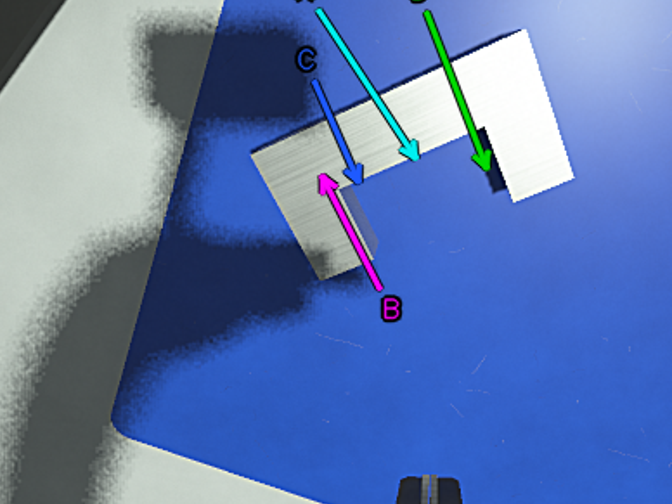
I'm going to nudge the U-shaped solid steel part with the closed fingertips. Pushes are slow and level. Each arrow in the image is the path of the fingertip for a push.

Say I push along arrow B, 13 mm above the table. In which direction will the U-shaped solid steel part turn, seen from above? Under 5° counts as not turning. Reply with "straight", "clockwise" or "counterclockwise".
clockwise

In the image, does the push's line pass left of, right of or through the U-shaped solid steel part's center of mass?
Left of it

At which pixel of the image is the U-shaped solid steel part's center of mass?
(408, 147)

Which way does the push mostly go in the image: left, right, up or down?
up
